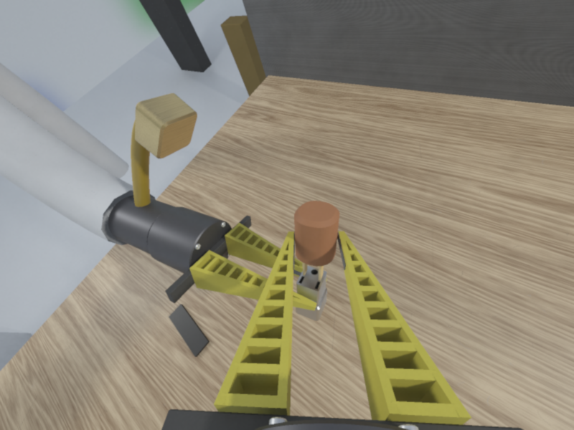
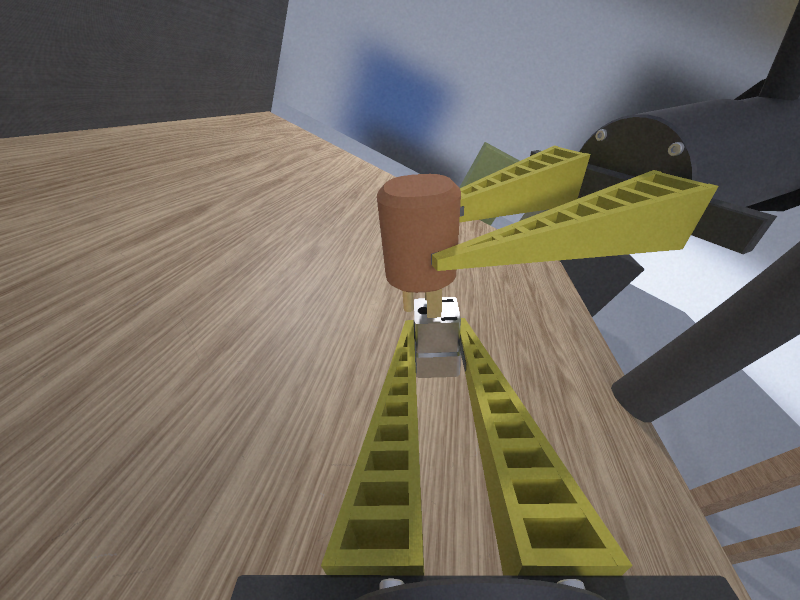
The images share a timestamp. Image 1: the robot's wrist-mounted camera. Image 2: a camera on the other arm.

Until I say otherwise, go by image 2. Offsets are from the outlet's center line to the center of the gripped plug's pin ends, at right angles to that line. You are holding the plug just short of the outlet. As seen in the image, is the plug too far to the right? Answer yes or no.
No
